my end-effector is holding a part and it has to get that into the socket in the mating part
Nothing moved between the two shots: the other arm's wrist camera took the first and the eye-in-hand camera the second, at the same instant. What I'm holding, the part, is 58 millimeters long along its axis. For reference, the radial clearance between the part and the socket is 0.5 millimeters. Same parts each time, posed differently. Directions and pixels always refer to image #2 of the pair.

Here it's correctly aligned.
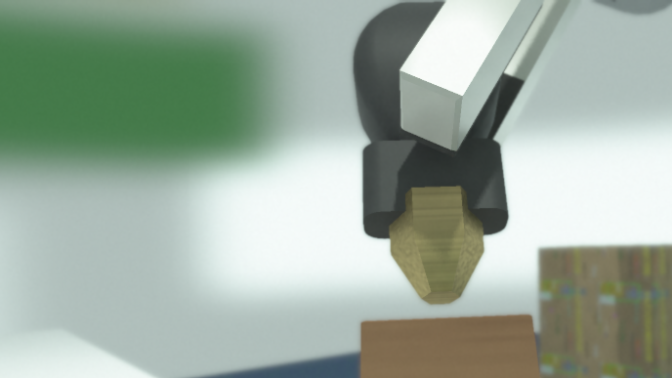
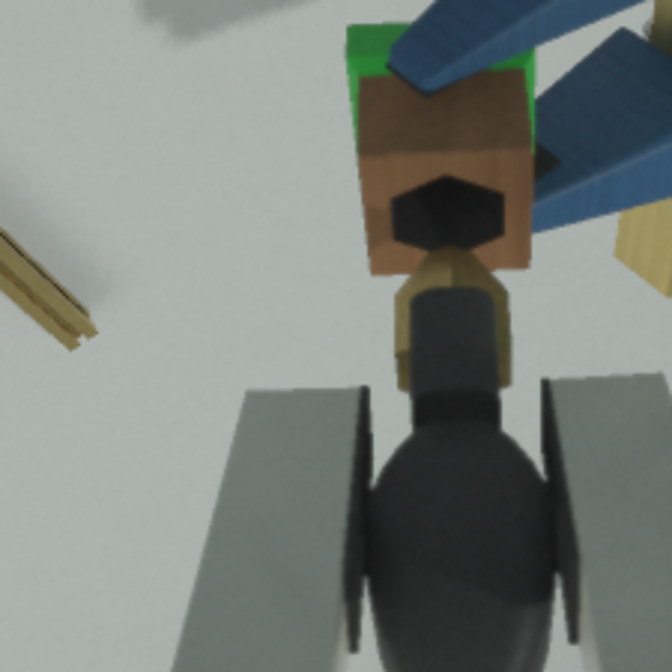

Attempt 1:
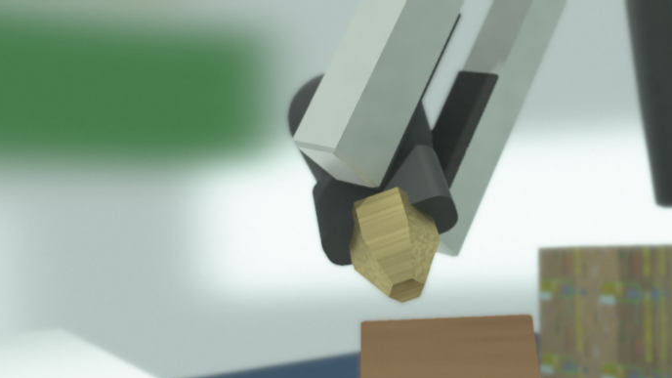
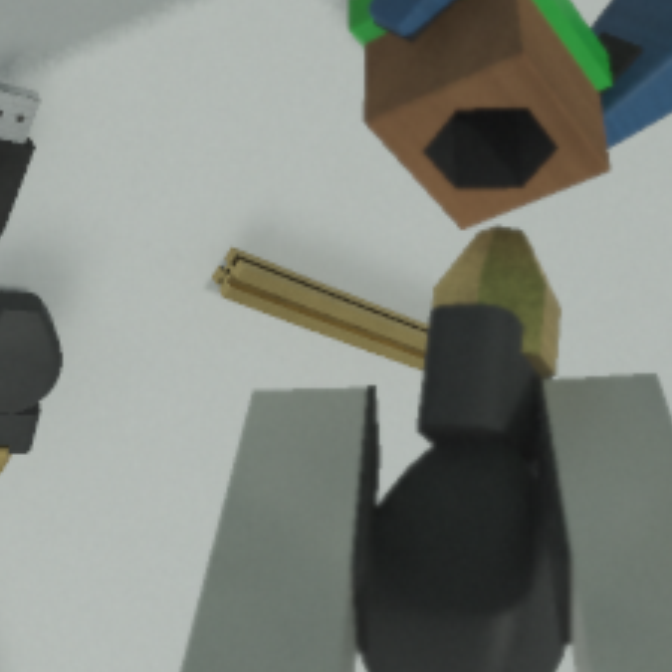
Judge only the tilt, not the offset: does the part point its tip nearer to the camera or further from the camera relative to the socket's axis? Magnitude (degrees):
nearer, 16.0 deg

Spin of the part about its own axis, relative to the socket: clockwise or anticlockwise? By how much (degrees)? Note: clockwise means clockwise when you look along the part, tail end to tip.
clockwise, 13.0 deg

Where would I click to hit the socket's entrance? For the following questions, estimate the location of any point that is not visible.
(490, 149)

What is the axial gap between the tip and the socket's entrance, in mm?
8.9 mm

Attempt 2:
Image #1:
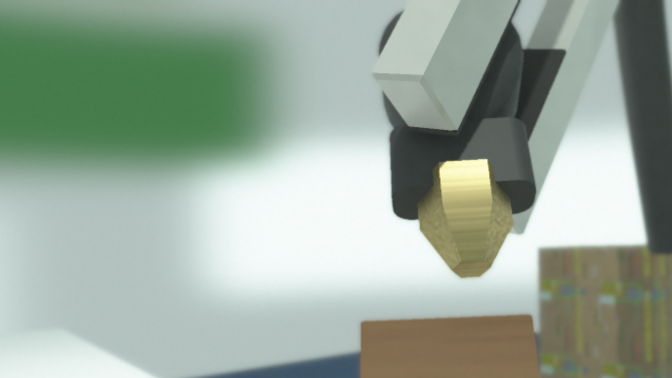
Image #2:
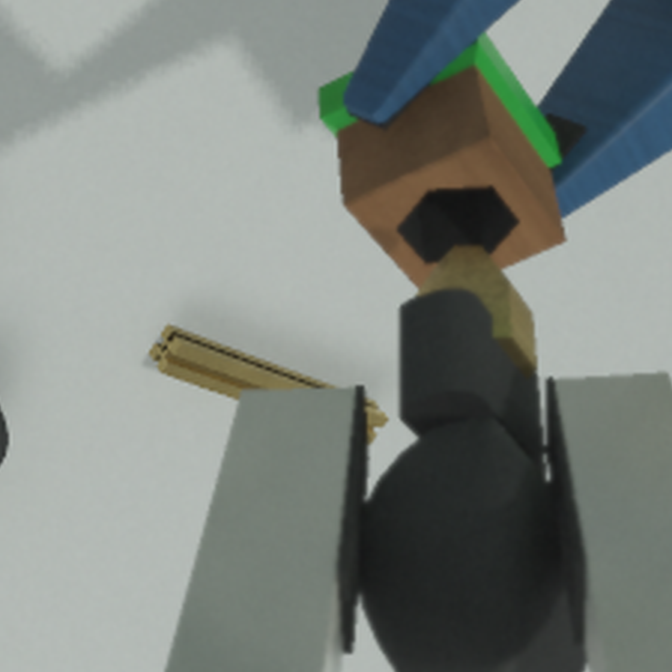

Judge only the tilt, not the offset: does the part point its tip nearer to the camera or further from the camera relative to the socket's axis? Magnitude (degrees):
nearer, 2.2 deg

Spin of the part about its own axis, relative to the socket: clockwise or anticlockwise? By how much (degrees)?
clockwise, 2.5 deg

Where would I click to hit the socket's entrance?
(458, 225)

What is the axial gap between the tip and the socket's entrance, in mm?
10.5 mm

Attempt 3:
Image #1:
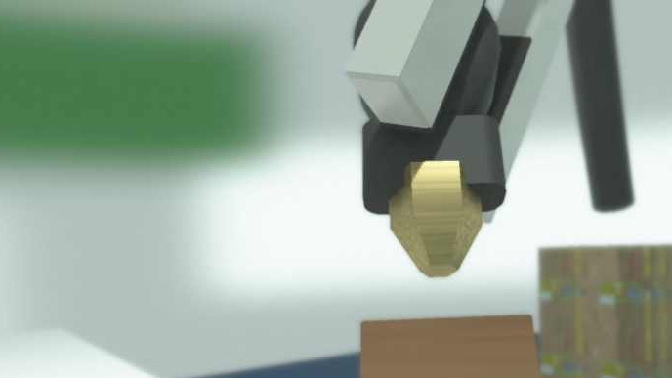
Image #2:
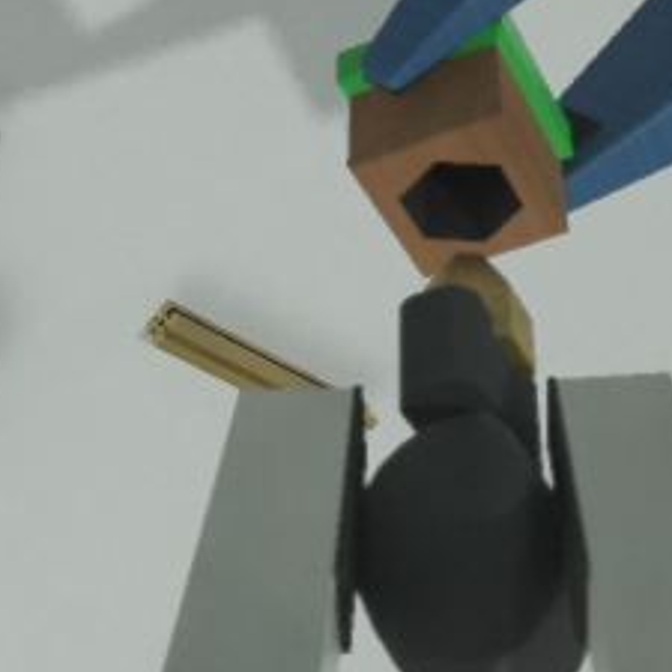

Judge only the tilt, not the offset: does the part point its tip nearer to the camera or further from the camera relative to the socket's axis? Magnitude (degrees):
further, 0.1 deg

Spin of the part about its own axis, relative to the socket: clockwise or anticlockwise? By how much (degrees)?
0.0 deg

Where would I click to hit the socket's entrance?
(461, 202)

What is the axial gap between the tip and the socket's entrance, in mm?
11.3 mm
